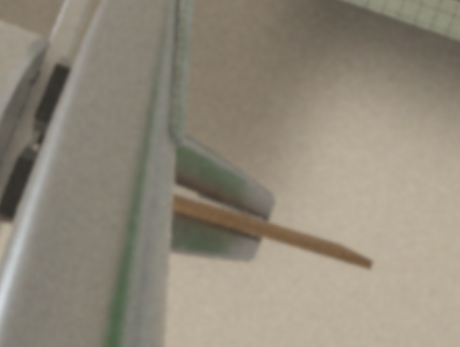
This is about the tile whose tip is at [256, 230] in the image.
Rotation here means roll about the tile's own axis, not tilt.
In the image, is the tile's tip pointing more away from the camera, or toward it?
Toward

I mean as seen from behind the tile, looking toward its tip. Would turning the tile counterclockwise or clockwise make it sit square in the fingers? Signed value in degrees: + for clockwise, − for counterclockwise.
-5

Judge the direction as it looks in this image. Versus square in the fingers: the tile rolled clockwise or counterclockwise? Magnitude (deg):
5° counterclockwise
